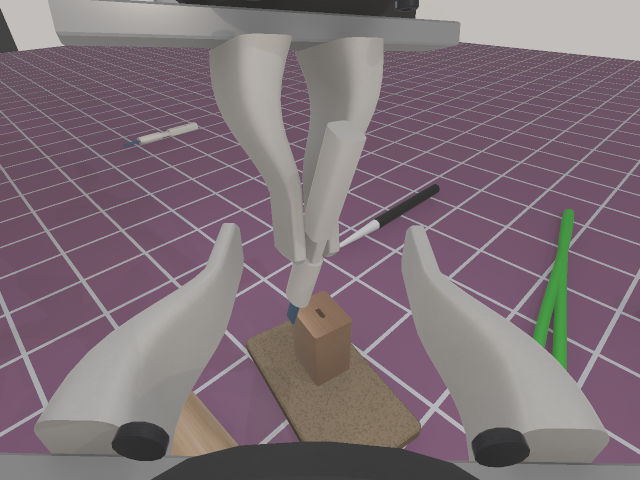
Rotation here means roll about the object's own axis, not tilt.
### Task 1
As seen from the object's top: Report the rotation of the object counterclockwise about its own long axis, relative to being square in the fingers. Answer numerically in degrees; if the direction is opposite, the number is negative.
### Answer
5
